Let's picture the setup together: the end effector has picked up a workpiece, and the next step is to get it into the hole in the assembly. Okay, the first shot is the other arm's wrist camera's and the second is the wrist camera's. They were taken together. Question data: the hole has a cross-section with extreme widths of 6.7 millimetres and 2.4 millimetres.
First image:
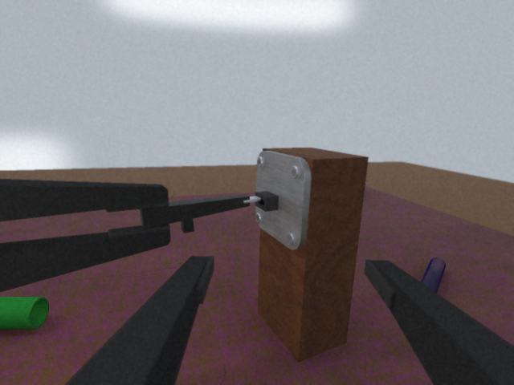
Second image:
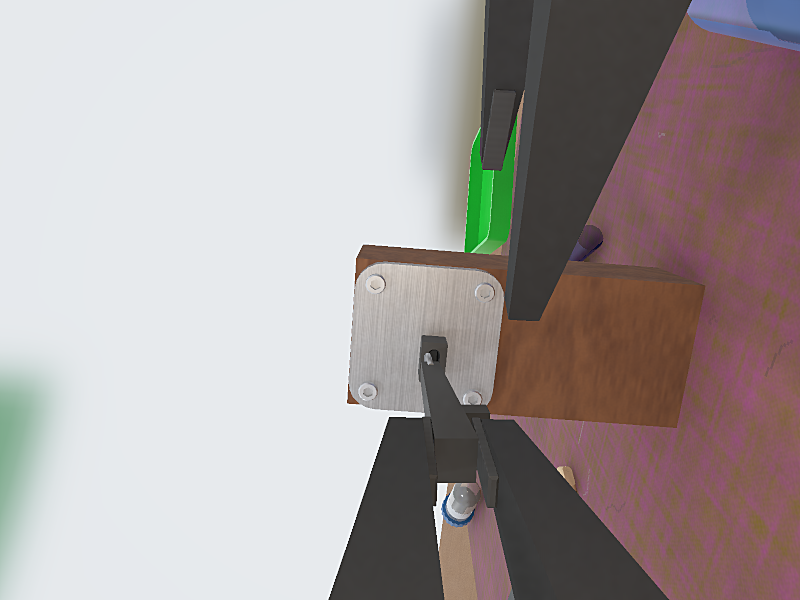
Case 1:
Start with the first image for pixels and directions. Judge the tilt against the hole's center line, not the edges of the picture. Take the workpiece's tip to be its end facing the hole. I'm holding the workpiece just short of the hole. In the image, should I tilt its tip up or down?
Down
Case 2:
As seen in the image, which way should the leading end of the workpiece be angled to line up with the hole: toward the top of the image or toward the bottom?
bottom
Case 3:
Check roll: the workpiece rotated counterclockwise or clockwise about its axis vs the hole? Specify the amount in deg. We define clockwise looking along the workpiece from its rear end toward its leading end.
counterclockwise, 3°
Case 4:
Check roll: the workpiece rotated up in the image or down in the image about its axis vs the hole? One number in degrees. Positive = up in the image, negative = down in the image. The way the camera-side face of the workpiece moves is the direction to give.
3
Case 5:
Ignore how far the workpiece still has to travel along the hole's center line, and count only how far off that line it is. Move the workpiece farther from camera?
Yes
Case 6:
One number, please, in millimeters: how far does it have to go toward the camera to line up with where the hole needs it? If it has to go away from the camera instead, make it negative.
-0.7 mm
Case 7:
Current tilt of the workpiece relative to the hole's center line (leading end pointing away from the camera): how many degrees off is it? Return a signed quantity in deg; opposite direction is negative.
-1
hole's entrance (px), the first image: (260, 201)
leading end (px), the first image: (258, 198)
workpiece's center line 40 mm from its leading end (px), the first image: (167, 212)
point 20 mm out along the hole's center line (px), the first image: (218, 206)
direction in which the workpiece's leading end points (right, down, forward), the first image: [0.89, -0.14, 0.44]
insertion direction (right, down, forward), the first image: [0.88, -0.09, 0.46]
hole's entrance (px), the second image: (433, 362)
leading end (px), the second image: (427, 363)
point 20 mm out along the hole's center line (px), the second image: (438, 392)
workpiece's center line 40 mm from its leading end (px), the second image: (448, 435)
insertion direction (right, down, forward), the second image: [0.00, -0.22, 0.98]
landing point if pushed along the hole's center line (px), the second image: (427, 361)
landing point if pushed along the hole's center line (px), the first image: (260, 198)
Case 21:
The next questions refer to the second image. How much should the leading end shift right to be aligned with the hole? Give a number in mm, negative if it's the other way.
1.5
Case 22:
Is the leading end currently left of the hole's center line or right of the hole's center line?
left
